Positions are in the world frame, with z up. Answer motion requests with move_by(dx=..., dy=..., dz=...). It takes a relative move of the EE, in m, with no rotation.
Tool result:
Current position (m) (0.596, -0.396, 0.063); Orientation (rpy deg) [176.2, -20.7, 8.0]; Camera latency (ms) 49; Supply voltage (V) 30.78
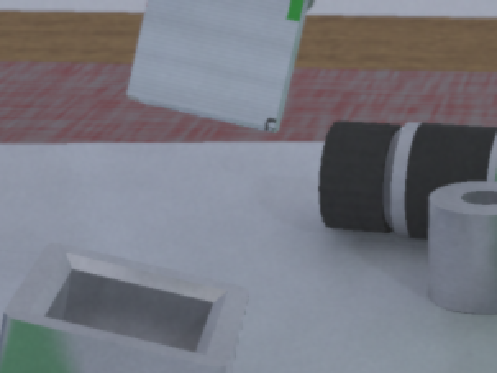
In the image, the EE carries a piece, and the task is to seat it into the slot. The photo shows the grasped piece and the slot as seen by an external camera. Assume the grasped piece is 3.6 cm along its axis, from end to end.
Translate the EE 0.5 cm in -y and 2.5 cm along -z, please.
move_by(dx=0.000, dy=-0.005, dz=-0.025)
